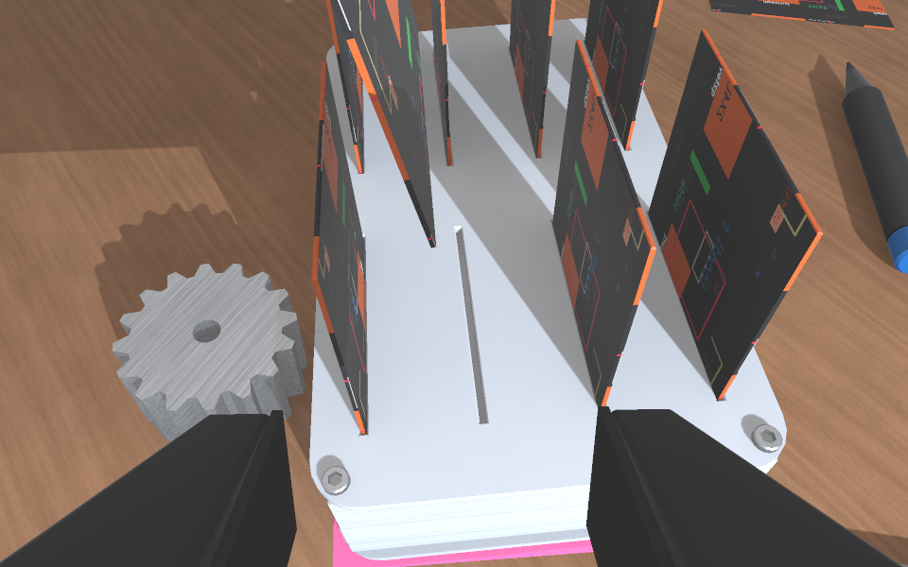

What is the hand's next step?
Swing the held card's rear end 9° to the right and 9° away from the viewer, pivoting on its tip. Move the held card 0.0073 m to the right and 0.0103 m toward the viewer. Then guide it straight in.
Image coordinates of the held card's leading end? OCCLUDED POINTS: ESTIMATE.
(423, 125)
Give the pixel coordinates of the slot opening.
(469, 314)
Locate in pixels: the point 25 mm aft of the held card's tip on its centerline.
(387, 14)
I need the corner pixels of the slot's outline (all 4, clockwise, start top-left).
(455, 229), (461, 229), (486, 418), (479, 418)
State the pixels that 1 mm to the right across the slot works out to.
4.3
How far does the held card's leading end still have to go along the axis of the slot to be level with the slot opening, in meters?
0.0473 m
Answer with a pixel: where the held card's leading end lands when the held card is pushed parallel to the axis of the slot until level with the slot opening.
(436, 280)
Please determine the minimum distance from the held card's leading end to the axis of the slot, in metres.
0.0126 m
